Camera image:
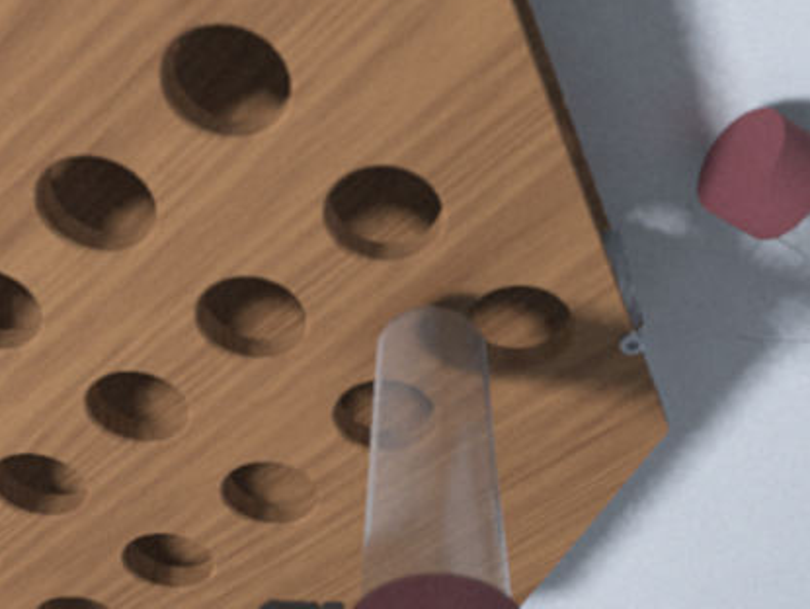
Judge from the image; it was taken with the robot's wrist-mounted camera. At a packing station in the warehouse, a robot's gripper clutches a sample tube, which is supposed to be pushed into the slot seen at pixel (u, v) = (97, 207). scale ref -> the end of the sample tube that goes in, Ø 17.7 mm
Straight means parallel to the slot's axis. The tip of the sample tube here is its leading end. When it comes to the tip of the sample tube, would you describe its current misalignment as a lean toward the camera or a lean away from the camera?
Away
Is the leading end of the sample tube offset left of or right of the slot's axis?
Right
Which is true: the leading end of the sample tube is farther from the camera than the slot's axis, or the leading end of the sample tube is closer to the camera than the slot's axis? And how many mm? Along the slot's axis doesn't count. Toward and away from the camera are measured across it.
Farther, 7.2 mm
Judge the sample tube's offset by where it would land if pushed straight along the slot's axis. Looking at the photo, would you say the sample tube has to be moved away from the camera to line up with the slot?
No
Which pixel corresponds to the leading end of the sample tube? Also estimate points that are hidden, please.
[431, 348]
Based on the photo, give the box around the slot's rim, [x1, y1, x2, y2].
[37, 157, 156, 253]
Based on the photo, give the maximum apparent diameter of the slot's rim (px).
123 px
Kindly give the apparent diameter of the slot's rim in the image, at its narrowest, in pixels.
91 px
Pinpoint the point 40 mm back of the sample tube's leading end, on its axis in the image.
[434, 548]
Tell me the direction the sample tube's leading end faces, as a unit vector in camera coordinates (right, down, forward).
[-0.01, -0.42, 0.91]
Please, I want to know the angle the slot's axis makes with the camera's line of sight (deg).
41 deg
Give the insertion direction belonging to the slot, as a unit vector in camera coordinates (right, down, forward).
[0.02, -0.52, 0.85]
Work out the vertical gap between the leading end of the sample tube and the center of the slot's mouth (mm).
5.4 mm
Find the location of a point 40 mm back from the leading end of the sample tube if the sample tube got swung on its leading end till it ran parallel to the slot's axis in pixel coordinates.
[423, 571]
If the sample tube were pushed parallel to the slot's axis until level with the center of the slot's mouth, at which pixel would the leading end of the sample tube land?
[432, 325]
